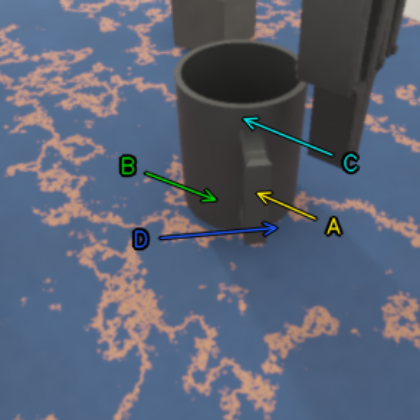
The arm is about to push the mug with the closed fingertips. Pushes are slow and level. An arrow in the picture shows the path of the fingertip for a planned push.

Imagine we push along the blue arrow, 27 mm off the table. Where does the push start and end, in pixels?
From [160, 238] to [275, 228]

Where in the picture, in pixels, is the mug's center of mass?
[241, 150]

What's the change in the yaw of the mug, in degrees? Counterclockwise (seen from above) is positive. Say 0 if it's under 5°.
33
